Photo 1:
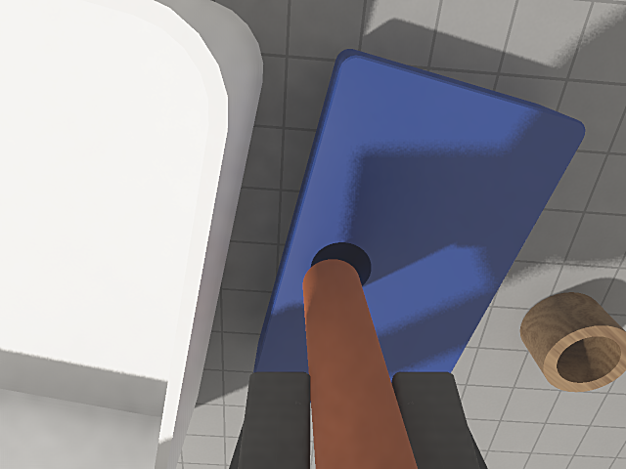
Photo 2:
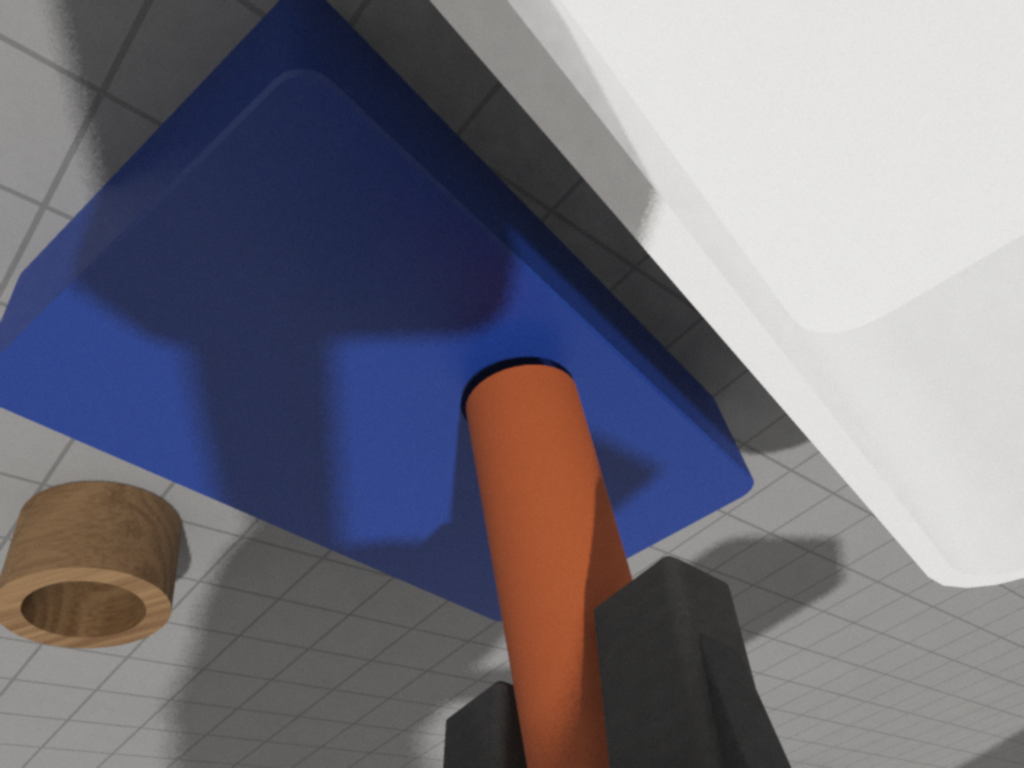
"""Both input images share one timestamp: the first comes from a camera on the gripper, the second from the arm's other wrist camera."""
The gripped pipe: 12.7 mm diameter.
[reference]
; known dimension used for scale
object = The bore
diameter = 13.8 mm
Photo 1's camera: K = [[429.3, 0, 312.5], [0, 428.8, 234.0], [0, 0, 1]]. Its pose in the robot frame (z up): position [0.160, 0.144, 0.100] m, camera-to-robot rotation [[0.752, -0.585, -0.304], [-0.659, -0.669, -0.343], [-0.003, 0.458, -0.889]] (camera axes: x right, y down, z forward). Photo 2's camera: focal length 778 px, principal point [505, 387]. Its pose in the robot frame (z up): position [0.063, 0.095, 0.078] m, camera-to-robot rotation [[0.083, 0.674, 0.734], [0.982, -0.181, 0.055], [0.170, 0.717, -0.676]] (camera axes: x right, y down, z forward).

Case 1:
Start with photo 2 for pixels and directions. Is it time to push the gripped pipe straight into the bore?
No. Swing the gripped pipe's tail end 4.1° closer to the camera, pivoting on its tip. Shift the gripped pipe 3.0 mm farther from the camera. Then guide it straight in.
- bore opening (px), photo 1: [340, 269]
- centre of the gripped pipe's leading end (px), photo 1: [331, 284]
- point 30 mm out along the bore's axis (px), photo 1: [351, 365]
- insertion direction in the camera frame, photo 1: [0.00, -0.46, 0.89]
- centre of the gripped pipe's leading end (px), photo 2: [521, 402]
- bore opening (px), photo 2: [518, 398]
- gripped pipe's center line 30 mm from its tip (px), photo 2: [582, 666]
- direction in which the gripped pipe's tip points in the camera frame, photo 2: [-0.17, -0.77, 0.62]
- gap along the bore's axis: 3.3 mm
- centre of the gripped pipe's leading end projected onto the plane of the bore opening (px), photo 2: [516, 381]
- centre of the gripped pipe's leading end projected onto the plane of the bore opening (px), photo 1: [330, 276]

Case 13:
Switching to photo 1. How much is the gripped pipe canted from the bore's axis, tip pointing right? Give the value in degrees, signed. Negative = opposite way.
-3.7

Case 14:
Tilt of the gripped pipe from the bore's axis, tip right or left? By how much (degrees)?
left, 3.7°
